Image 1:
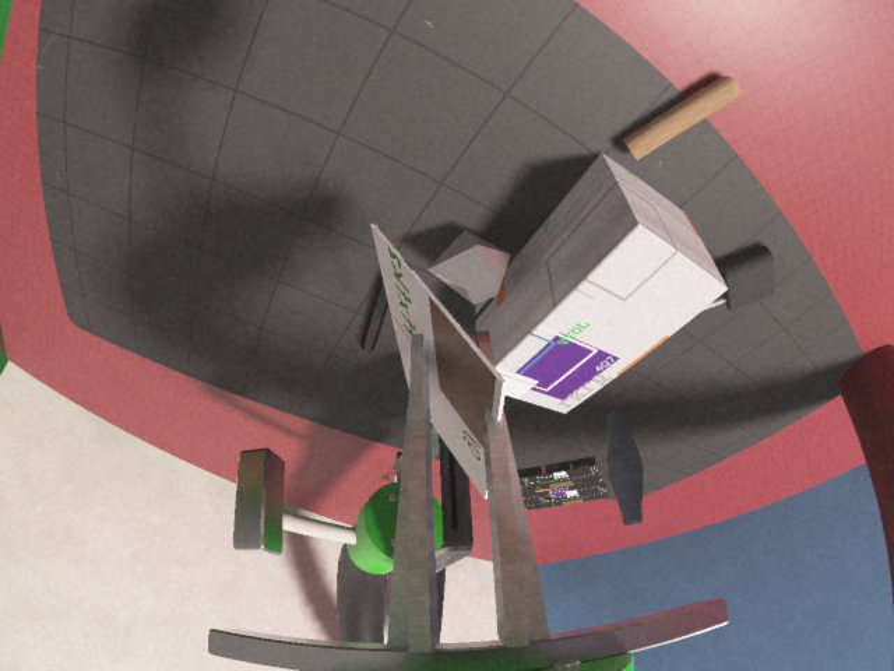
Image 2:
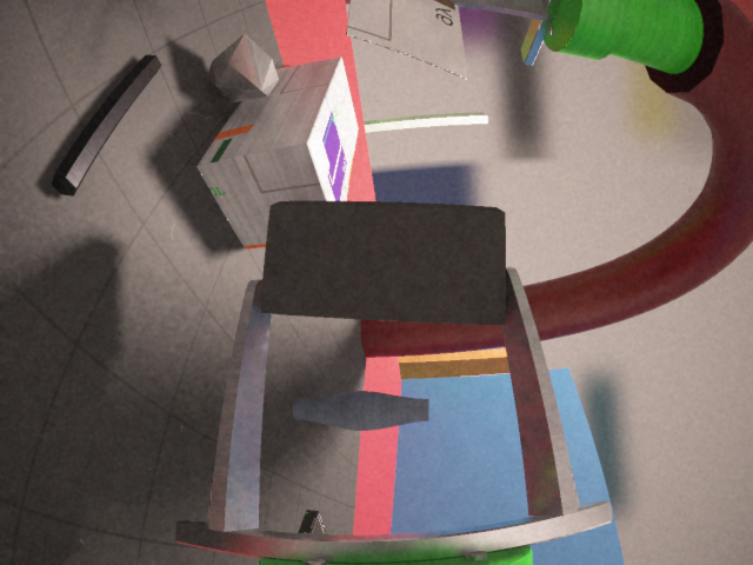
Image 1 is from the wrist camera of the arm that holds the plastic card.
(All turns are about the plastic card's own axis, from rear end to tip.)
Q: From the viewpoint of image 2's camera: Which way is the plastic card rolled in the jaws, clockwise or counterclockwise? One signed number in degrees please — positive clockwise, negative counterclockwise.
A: 29.8
